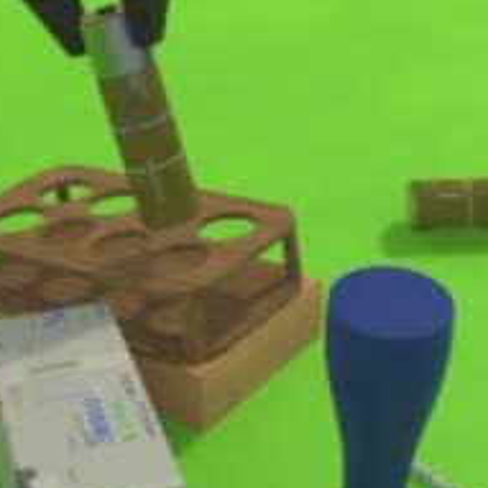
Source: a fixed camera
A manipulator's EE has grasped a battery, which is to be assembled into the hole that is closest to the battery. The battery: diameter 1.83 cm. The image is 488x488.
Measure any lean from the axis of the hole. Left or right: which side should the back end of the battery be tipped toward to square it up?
Right
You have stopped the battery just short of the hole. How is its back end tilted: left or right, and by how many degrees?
Left, 8°
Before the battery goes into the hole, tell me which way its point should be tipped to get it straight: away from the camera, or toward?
Away
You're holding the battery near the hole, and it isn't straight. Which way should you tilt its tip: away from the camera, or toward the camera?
away
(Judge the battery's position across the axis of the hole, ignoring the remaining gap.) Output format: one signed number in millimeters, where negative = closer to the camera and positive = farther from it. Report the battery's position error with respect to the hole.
7.1
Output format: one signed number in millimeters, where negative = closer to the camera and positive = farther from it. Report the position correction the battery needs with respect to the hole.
-7.1
